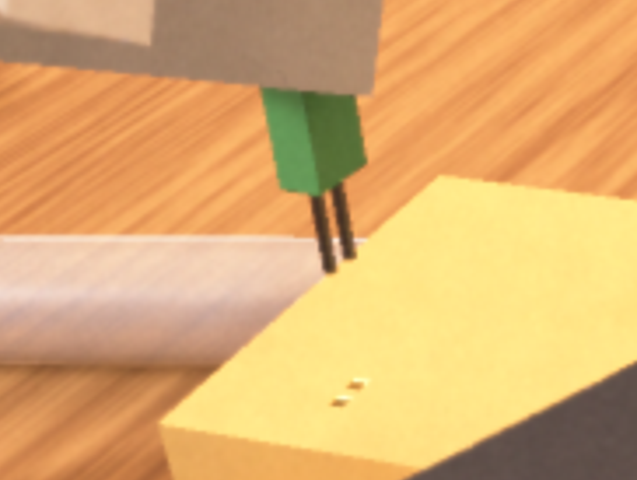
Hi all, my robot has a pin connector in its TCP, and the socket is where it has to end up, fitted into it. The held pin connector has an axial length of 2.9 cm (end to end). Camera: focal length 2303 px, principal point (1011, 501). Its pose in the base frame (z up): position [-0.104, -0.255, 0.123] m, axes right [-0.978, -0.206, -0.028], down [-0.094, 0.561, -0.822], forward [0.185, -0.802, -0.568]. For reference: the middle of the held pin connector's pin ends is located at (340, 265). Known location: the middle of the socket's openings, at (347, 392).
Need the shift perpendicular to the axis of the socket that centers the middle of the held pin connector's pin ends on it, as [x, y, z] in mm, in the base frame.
[0.2, 2.6, 0.0]
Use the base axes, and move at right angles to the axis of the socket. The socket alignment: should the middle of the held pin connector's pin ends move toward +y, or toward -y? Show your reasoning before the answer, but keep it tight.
Move to the right ≈ -1.5 mm, along [-0.85, -0.52, 0.00]
Move further from the camera ≈ -2.1 mm, along [0.52, -0.85, 0.00]
y: -1.5 × -0.52 + -2.1 × -0.85 = 2.6 mm
=> +y
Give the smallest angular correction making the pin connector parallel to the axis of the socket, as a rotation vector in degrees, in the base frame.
[-3, 0, 0]
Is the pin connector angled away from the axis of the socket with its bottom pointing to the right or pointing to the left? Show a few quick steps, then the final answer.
Bottom at (340, 265)
10 mm back along its center line: (318, 143)
If it were straight, that would be at (314, 145)
The difference has a component of 4.4 px to the right
At about 14.08 px/mm, that's 4.4 / 14.08 = 0.3 mm
Its top leans asin(0.3 / 10) = 2° that way, so its bottom points to the left
=> left
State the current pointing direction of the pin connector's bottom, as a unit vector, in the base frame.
[0.01, 0.05, -1.00]
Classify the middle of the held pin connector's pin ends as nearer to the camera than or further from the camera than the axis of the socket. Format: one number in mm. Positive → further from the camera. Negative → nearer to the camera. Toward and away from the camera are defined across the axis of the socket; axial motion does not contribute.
2.1
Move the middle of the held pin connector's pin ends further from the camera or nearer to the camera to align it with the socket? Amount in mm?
nearer, 2.1 mm
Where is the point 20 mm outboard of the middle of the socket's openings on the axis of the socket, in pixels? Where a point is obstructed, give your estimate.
(294, 158)
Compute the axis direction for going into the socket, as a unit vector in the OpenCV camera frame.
[0.03, 0.82, 0.57]
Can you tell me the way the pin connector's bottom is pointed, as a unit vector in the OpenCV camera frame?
[0.01, 0.85, 0.53]
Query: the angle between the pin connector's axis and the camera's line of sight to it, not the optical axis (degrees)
65 degrees
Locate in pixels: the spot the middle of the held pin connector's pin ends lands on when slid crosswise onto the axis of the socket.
(322, 282)
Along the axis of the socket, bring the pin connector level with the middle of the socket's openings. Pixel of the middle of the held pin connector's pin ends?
(364, 375)
